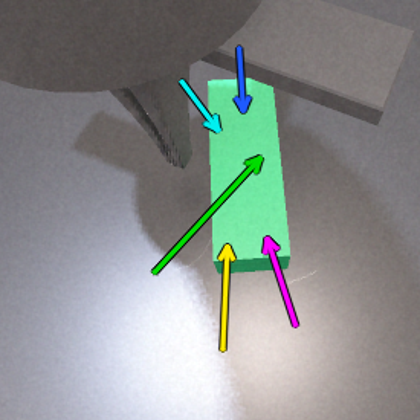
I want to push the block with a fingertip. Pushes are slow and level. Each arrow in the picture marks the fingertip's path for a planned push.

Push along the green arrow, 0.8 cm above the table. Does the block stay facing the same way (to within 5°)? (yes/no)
no
